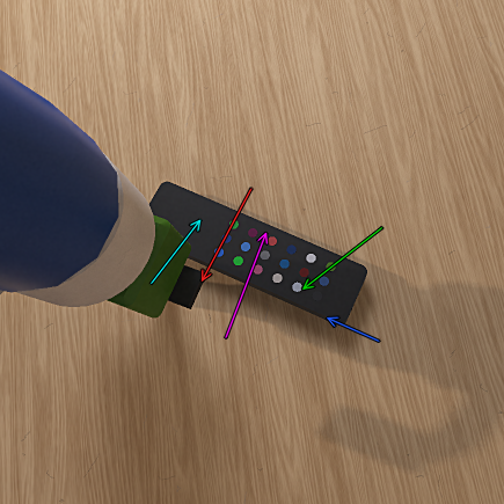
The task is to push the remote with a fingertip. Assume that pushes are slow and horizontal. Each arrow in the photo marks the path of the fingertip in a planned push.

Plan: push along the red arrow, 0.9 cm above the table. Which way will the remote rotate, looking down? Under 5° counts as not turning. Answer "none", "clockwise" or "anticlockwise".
anticlockwise
